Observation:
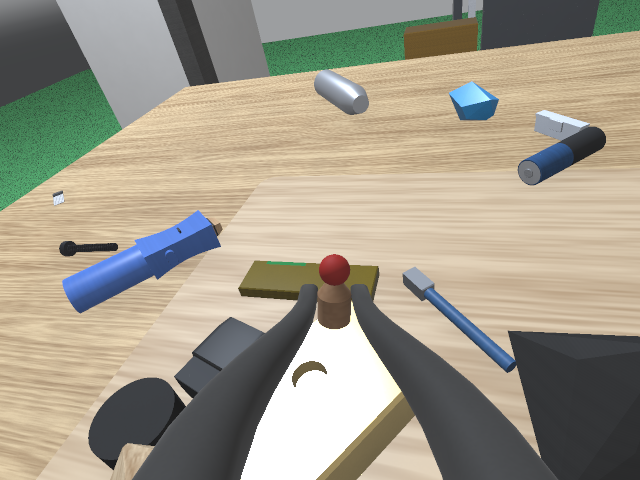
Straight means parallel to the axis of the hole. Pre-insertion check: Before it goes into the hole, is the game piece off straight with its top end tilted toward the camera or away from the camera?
Its top end is tilted 10° away from the camera.
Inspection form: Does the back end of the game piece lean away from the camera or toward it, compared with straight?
The back end leans 10° away from the camera.
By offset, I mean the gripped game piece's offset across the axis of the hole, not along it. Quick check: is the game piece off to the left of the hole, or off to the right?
It's off to the right.
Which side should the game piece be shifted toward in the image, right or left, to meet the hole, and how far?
Left, 15.0 mm
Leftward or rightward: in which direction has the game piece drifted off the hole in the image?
Rightward
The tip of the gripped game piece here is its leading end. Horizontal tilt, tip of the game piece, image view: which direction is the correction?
Right
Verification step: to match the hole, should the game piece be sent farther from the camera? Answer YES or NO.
NO
